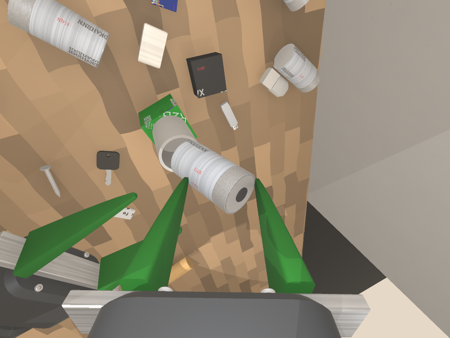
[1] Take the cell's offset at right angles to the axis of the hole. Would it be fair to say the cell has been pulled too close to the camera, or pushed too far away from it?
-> pulled
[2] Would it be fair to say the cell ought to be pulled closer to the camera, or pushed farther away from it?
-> pushed
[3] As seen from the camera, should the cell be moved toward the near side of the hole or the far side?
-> far
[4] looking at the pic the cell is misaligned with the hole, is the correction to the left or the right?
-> to the left
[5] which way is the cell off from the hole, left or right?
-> right
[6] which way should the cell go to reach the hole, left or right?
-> left
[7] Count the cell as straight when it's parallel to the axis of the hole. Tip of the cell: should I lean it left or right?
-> Right.
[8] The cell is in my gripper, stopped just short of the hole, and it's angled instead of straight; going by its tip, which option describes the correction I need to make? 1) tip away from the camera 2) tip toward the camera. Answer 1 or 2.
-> 1
